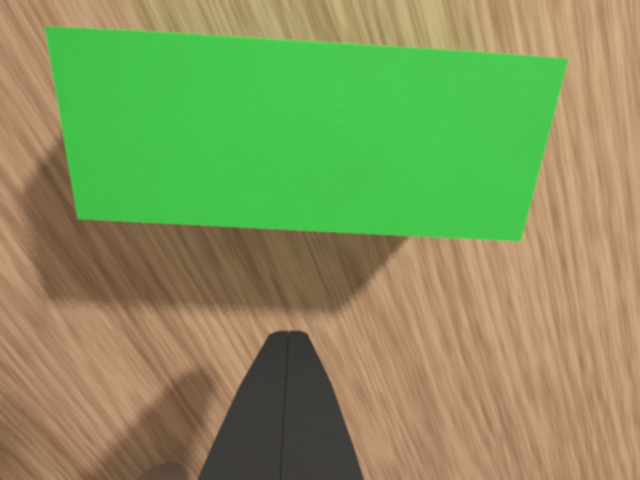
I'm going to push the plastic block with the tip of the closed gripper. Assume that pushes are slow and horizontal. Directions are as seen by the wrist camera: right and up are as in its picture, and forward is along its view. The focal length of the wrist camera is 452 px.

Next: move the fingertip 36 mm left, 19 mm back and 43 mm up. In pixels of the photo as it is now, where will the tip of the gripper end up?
(134, 172)

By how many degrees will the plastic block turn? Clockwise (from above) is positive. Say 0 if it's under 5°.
12

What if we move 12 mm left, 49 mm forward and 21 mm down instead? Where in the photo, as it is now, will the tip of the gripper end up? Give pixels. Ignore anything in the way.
(267, 363)

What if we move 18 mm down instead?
(289, 402)
